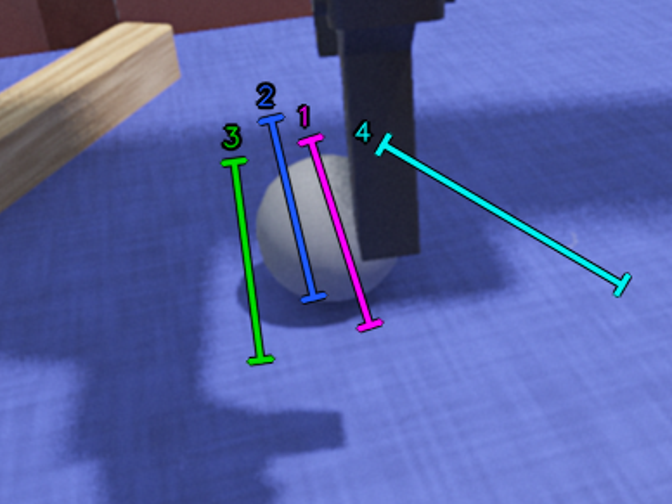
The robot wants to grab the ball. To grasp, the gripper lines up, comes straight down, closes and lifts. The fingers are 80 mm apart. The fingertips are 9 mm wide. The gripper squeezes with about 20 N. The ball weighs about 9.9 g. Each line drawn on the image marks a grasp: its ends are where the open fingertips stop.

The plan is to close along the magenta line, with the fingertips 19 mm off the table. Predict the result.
It's held firmly, and lifts cleanly.
